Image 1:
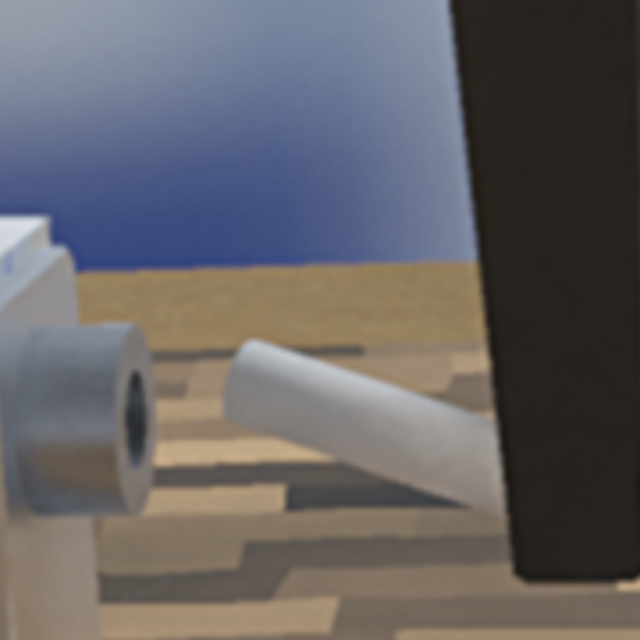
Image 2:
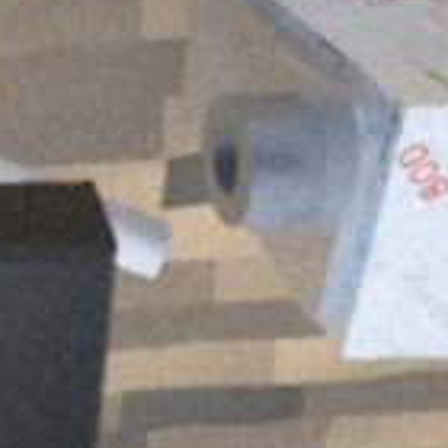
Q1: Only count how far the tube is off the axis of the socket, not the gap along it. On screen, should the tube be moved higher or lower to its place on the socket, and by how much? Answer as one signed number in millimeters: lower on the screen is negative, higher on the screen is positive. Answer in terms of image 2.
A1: +17.7 mm
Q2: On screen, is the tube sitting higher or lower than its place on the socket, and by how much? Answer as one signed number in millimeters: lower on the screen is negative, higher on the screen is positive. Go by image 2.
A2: -17.7 mm
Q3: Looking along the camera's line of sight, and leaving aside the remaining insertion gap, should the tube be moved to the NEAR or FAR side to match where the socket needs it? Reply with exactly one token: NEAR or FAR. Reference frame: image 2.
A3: NEAR
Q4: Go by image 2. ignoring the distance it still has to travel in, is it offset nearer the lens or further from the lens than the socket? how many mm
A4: further from the lens, 12.8 mm
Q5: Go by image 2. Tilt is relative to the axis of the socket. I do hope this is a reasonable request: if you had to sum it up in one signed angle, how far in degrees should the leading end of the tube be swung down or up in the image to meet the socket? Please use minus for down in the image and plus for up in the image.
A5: +22°
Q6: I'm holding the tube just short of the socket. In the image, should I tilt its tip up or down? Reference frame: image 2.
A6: Up
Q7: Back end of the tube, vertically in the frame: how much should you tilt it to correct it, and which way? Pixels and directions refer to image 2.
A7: 22°, down
